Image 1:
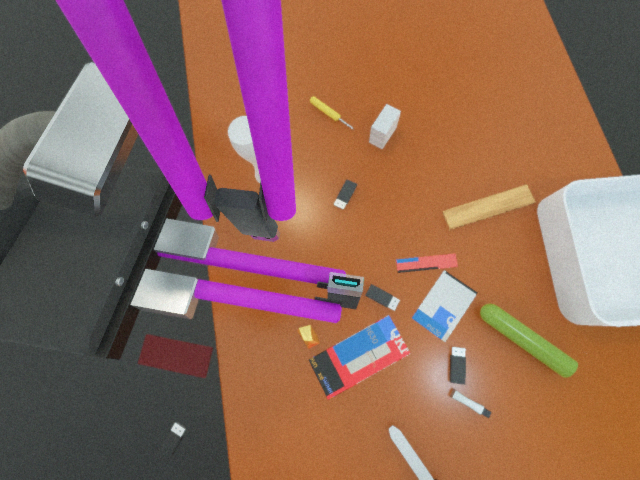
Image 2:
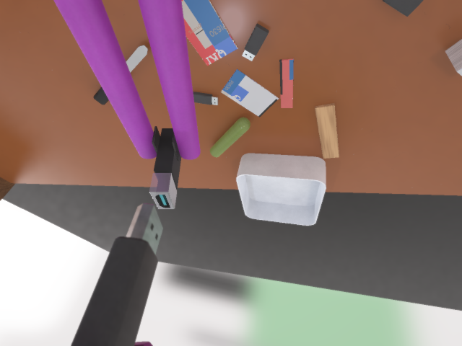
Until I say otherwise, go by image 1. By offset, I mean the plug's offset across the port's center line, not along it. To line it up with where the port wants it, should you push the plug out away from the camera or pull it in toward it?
Pull in
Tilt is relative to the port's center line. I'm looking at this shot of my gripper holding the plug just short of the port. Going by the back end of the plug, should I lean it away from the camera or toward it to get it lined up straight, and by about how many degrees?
Away from the camera, 5°
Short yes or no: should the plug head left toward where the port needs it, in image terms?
No
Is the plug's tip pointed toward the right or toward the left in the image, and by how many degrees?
Toward the right, 6°
